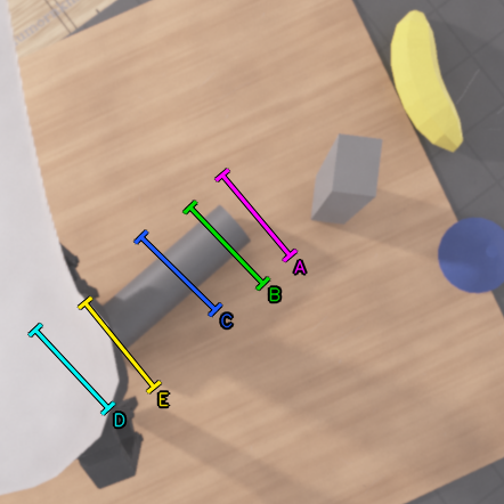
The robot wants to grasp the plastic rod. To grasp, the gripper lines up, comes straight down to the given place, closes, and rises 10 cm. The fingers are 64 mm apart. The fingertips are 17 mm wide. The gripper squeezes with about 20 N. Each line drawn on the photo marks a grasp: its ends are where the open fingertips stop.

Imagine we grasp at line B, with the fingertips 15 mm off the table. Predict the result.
It's held firmly, and lifts cleanly.
